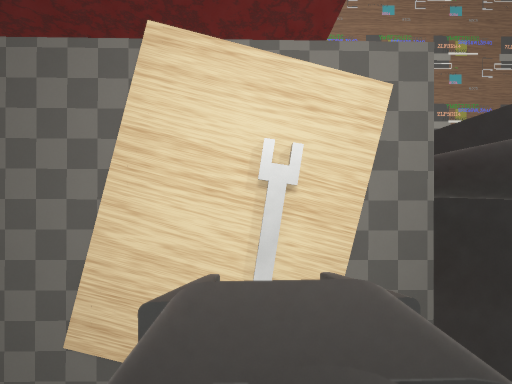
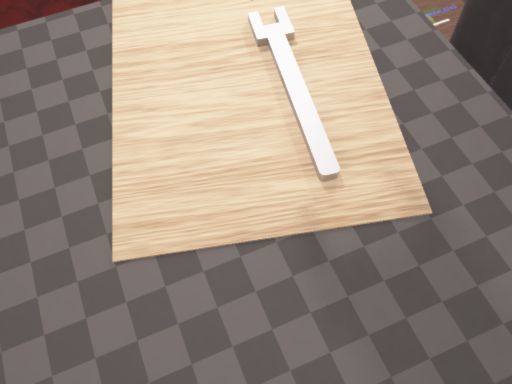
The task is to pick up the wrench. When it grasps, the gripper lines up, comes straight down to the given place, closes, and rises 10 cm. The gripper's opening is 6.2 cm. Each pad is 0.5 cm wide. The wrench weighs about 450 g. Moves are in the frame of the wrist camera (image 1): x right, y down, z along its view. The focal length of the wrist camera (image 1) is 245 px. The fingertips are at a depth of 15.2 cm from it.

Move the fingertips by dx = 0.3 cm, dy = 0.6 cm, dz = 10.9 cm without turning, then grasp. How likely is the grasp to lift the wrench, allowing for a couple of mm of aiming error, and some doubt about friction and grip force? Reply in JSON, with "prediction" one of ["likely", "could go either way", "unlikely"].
{"prediction": "could go either way"}

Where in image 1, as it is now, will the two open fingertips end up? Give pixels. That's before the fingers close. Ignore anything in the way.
[237, 247] and [295, 247]

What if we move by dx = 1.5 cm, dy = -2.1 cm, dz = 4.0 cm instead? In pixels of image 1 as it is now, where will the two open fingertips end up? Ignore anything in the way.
[246, 233] and [325, 232]
